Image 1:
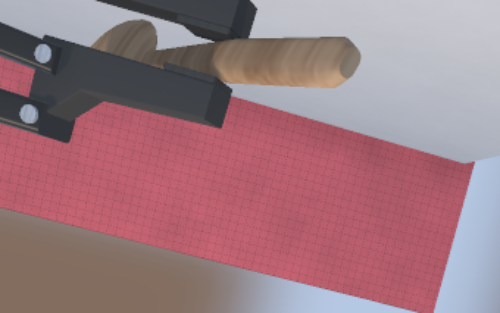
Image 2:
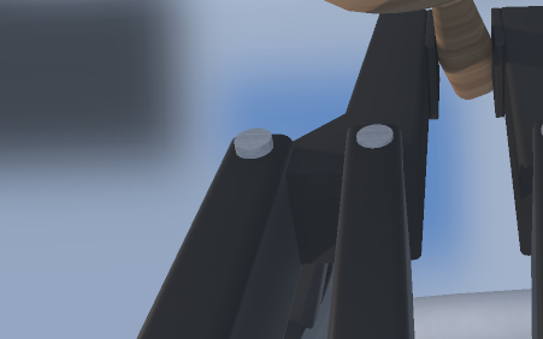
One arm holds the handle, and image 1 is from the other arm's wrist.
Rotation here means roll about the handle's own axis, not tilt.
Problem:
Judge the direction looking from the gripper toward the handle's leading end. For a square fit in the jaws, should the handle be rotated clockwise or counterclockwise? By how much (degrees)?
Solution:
18 degrees clockwise
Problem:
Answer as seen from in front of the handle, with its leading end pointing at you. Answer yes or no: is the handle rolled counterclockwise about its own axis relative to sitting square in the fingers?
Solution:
No
